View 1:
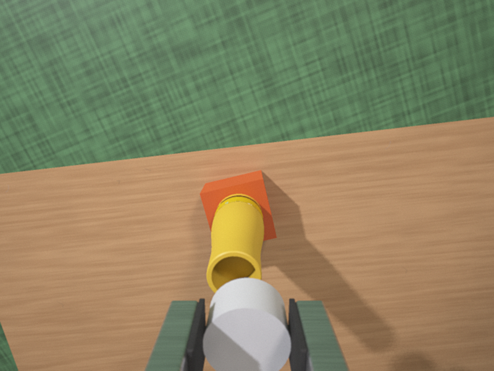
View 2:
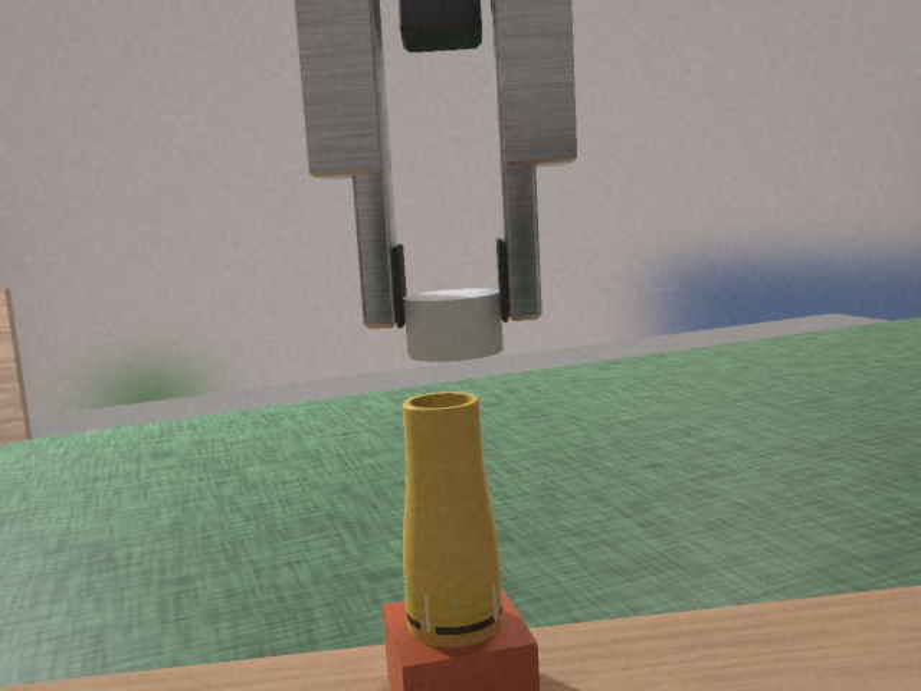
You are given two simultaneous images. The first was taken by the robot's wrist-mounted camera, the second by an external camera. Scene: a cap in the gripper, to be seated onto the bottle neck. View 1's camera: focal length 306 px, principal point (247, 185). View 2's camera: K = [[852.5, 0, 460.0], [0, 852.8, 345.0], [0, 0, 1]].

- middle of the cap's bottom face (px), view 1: (247, 311)
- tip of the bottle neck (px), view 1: (234, 276)
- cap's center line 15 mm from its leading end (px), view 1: (246, 340)
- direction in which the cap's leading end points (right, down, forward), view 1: [0.02, -0.25, 0.97]
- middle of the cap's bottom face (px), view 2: (455, 352)
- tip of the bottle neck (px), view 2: (440, 400)
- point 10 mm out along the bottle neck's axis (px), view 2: (438, 368)
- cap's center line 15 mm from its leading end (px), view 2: (452, 302)
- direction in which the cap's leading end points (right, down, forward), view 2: [0.07, 0.98, 0.16]
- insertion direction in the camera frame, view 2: [0.06, 0.98, 0.16]
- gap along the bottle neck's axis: 15.5 mm
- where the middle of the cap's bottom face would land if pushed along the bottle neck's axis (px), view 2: (459, 403)
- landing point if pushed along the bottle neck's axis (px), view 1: (247, 287)

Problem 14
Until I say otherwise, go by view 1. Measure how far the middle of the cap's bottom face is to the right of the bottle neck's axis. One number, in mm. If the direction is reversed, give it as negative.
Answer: 5.9

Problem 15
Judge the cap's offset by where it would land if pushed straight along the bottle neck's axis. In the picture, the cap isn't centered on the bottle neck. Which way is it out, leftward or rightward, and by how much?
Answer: Rightward, 5.9 mm

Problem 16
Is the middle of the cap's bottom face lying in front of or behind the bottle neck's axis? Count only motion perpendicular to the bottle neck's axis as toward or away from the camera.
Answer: behind

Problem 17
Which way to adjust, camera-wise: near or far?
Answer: Near.

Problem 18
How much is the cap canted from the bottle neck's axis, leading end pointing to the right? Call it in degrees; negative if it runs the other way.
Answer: 1

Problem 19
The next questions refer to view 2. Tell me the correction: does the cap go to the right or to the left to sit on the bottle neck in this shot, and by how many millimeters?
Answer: To the left, 5.5 millimeters
